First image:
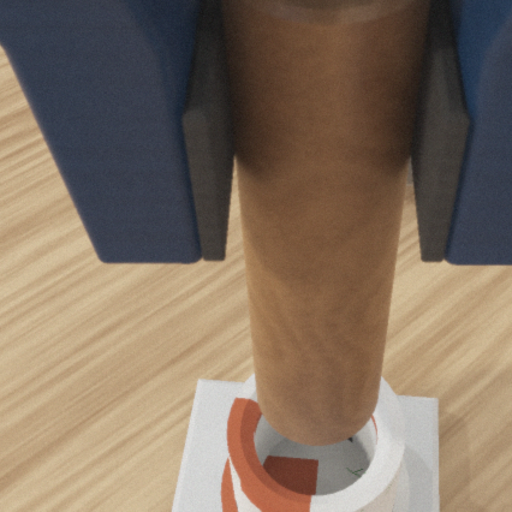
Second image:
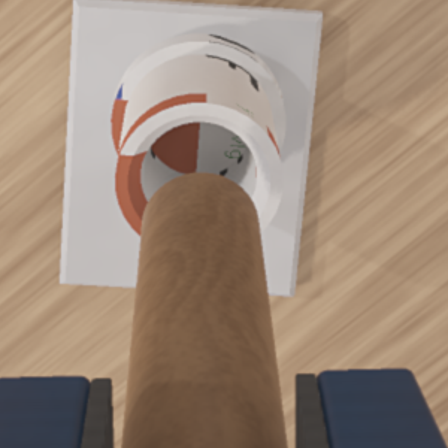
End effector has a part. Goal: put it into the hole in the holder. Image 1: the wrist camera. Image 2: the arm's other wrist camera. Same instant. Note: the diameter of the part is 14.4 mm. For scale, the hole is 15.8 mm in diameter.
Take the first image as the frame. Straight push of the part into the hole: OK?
Yes. It's lined up and straight, so slide it straight in.
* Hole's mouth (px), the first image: (316, 428)
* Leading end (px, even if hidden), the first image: (317, 389)
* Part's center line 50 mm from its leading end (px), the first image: (324, 70)
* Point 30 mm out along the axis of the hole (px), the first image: (318, 292)
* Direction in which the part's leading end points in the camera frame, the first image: [-0.02, 0.68, 0.73]
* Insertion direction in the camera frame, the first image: [-0.01, 0.69, 0.72]
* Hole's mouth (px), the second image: (199, 182)
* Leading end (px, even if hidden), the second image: (200, 223)
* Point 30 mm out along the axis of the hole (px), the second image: (200, 326)
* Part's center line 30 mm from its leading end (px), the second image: (203, 400)
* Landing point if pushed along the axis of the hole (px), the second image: (200, 182)
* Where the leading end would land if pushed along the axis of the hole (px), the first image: (317, 428)
